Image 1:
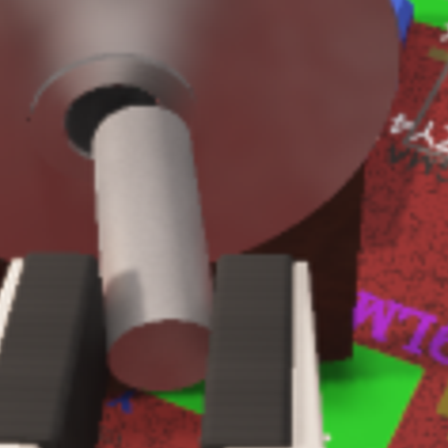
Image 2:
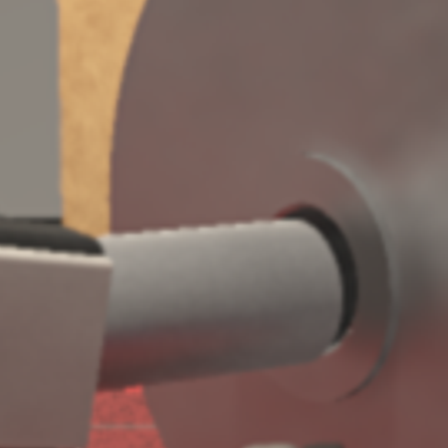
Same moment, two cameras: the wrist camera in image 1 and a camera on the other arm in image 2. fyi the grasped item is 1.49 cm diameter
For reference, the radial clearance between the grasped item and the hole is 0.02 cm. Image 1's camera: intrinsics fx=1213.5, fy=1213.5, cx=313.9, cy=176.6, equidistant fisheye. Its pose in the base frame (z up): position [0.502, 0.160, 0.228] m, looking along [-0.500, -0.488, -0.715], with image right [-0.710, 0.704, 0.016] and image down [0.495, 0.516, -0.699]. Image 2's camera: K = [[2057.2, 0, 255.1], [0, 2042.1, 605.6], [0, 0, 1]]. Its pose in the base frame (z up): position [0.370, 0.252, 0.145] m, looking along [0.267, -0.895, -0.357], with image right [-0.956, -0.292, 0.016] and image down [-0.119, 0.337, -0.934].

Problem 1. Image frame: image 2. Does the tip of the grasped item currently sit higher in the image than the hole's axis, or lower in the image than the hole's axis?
lower
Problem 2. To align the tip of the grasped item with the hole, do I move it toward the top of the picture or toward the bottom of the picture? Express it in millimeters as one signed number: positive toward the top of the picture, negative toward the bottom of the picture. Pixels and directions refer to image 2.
1.1
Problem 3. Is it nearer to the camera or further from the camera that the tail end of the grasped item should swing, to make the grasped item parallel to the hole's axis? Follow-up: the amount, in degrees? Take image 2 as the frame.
1° nearer
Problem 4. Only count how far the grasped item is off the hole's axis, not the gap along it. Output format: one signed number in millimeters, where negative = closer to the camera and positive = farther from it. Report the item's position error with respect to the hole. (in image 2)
-3.7
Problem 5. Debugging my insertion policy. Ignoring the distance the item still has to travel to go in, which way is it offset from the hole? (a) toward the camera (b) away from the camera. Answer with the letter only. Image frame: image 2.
a
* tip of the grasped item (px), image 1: [141, 143]
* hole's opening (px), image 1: [114, 124]
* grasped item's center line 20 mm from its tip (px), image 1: [151, 237]
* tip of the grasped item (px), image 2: [295, 292]
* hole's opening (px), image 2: [306, 280]
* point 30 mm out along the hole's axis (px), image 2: [73, 316]
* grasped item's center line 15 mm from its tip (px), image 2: [177, 306]
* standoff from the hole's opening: 4.9 mm
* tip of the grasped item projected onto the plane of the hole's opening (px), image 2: [330, 286]
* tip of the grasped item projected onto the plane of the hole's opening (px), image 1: [138, 121]
